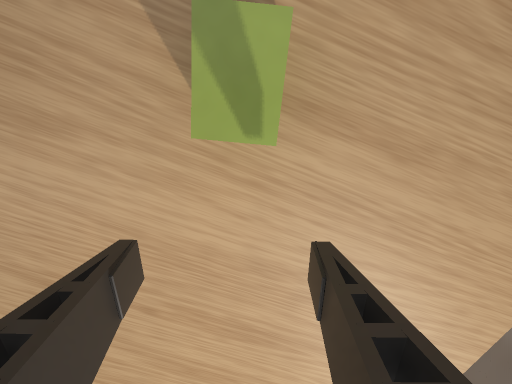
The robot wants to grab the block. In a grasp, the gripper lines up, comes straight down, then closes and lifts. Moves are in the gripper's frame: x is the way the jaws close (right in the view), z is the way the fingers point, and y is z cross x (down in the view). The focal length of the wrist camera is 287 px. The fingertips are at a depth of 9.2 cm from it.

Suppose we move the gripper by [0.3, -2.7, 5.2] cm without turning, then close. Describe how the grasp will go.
It's held firmly, and lifts cleanly.

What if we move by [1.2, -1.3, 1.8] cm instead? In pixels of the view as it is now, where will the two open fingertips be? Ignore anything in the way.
[187, 198] and [338, 200]

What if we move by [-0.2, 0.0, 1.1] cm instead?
[148, 240] and [299, 241]

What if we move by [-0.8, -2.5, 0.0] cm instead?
[98, 189] and [286, 190]

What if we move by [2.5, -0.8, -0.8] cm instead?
[214, 254] and [403, 256]

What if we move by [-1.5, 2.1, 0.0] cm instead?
[107, 308] and [261, 309]
